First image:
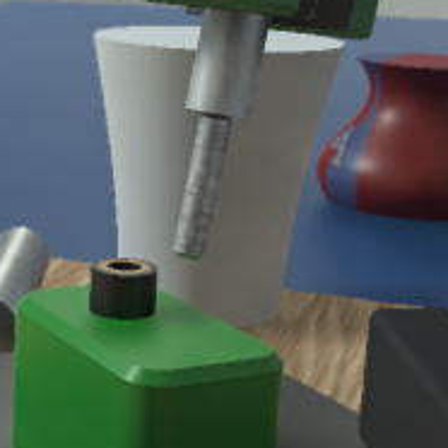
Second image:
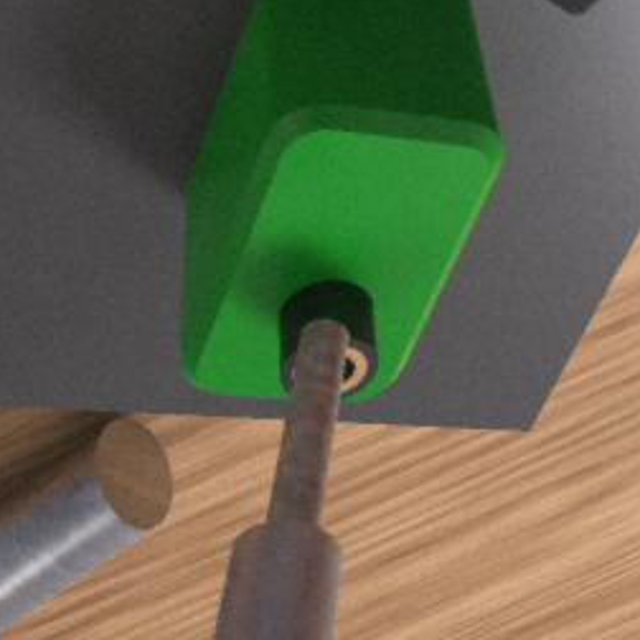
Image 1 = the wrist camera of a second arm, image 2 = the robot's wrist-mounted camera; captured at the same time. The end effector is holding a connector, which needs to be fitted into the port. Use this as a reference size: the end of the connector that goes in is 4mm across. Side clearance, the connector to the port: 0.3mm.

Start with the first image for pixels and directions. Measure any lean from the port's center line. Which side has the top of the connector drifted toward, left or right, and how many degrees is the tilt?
Right, 8°
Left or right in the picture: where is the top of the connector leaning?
Right
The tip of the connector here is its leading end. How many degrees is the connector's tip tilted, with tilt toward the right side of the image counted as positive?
-8°
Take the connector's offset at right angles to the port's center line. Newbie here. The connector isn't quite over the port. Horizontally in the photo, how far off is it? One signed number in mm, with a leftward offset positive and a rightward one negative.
-8.0 mm
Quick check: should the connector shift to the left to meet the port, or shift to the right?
It should shift to the left.
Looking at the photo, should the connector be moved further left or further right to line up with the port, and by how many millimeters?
Further left, 8.0 mm
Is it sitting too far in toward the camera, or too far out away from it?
Too far in toward the camera
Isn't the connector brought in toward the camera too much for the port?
Yes
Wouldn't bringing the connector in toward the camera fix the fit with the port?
No
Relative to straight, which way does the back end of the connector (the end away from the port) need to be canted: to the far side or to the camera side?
Camera side
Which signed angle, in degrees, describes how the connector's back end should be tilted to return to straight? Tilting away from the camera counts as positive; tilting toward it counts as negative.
-9°
